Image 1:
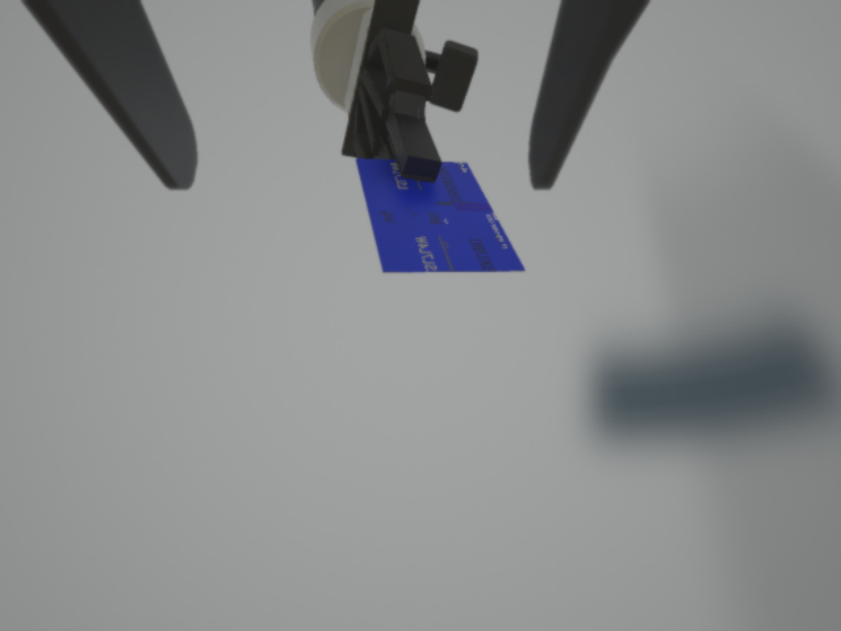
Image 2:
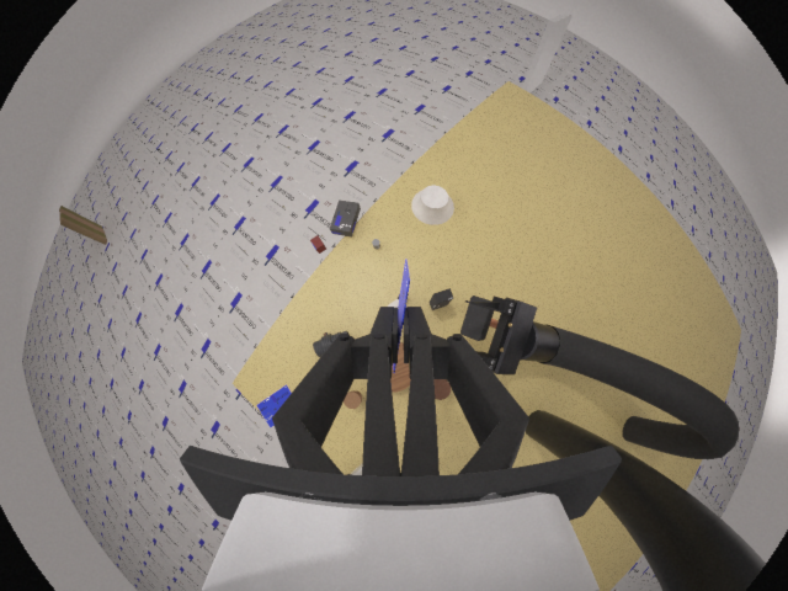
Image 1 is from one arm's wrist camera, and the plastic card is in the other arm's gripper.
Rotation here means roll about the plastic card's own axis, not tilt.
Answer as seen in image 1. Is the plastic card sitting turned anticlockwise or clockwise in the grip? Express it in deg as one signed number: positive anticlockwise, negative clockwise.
9
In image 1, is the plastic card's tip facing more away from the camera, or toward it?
Toward
